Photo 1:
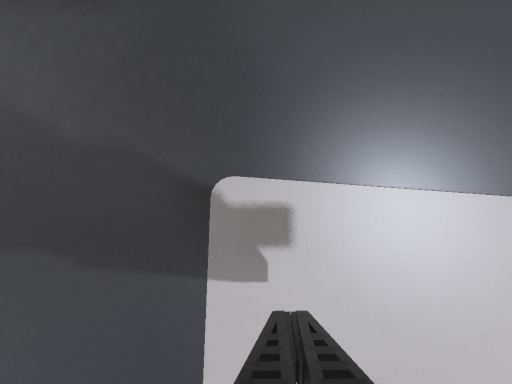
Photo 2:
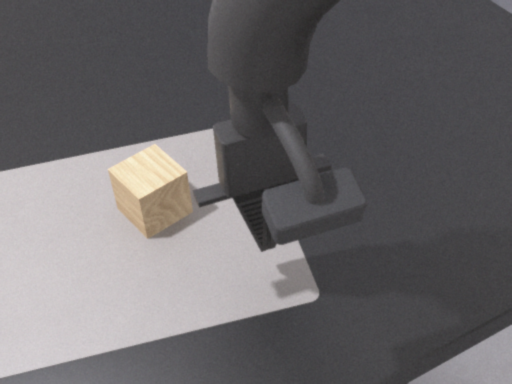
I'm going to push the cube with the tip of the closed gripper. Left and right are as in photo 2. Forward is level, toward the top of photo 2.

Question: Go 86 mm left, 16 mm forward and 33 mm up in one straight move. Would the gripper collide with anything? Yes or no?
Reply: No
